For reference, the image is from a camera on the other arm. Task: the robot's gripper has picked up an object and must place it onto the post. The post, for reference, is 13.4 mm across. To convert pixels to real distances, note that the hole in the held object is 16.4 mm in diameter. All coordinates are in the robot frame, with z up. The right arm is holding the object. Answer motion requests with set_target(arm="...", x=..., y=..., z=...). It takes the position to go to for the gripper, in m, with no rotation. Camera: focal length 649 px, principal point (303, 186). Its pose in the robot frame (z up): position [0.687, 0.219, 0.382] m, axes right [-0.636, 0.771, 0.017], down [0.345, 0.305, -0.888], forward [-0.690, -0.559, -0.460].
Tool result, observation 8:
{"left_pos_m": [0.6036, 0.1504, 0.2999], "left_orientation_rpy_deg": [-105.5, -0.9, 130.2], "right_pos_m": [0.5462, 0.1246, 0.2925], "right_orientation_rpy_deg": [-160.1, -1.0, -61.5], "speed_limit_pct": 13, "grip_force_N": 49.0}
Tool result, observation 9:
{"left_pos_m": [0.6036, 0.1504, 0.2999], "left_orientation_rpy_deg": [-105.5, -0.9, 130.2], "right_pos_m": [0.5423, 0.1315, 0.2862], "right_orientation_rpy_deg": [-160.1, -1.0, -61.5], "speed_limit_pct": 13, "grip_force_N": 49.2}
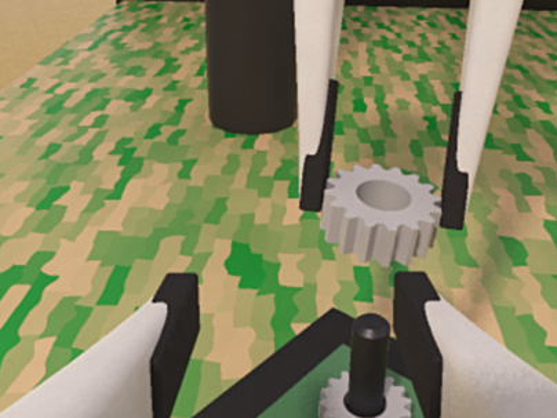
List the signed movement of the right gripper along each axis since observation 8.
[-0.0039, 0.0069, -0.0063]
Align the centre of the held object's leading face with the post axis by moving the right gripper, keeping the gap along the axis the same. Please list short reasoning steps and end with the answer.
Now at [0.5423, 0.1315, 0.2862]
Move by [-0.0103, -0.0053, 0.0000]
x: 0.5423 - 0.0103 = 0.5320
y: 0.1315 - 0.0053 = 0.1262
z: 0.2862 + 0.0000 = 0.2862
Final answer: set_target(arm="right", x=0.5320, y=0.1262, z=0.2862)
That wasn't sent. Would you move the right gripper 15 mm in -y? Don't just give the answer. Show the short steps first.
Now at [0.5423, 0.1315, 0.2862]
Move by [0.0000, -0.0150, 0.0000]
x: 0.5423 + 0.0000 = 0.5423
y: 0.1315 - 0.0150 = 0.1165
z: 0.2862 + 0.0000 = 0.2862
Final answer: set_target(arm="right", x=0.5423, y=0.1165, z=0.2862)
